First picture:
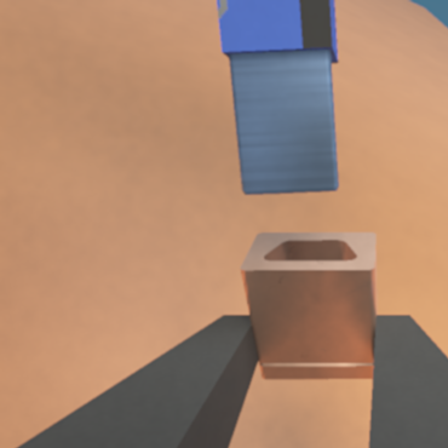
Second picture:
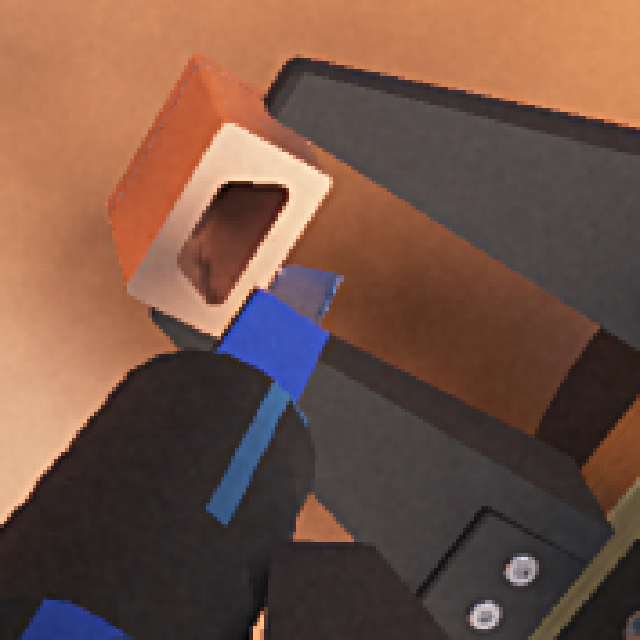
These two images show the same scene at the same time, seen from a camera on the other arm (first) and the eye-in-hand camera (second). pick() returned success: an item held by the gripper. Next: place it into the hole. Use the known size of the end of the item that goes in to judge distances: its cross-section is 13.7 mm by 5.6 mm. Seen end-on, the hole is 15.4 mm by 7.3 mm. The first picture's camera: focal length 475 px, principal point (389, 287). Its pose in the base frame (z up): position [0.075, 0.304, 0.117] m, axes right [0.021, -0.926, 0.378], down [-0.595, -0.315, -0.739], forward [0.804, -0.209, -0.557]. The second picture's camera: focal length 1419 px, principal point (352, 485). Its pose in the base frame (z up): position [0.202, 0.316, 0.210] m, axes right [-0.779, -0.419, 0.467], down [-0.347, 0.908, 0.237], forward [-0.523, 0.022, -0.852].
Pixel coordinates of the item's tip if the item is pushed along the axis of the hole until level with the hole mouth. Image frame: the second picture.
(263, 264)
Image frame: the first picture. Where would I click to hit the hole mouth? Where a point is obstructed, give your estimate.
(312, 250)
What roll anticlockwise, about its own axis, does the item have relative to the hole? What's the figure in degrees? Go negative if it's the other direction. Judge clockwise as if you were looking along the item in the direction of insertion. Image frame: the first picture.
0
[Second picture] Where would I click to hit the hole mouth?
(228, 236)
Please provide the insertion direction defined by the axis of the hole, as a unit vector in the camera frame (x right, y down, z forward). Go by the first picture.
[0.00, 0.84, 0.54]
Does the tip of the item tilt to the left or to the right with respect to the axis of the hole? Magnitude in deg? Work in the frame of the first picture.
left, 2°
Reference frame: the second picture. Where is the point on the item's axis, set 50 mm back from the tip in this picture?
(161, 525)
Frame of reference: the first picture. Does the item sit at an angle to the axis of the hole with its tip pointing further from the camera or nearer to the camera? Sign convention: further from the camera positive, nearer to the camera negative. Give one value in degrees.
-22
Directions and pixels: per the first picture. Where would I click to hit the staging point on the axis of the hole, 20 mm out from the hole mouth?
(300, 129)
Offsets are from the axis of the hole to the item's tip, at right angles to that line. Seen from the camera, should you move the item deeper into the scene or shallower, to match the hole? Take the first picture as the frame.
Deeper
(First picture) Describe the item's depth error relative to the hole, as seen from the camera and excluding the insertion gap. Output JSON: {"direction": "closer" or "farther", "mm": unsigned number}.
{"direction": "closer", "mm": 5}
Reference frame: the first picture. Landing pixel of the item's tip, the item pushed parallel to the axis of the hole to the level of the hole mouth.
(302, 264)
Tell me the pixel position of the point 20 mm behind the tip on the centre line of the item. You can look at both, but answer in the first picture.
(282, 45)
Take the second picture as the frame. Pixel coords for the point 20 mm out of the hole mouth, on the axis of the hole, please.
(260, 321)
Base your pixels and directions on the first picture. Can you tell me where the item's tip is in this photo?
(293, 193)
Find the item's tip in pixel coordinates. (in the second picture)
(284, 315)
